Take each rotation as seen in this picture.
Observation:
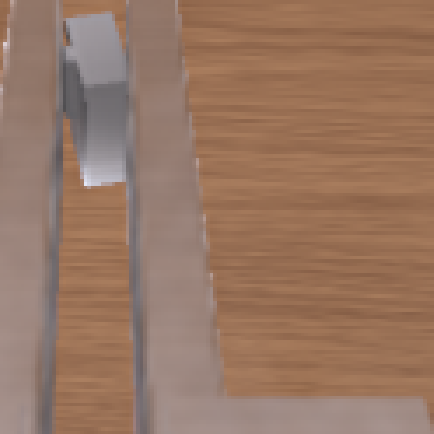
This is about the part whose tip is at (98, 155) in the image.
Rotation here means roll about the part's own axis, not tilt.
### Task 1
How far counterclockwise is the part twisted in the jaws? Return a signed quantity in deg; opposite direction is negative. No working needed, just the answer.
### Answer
11

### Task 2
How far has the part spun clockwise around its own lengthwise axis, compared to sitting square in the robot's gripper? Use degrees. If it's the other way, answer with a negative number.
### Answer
-11
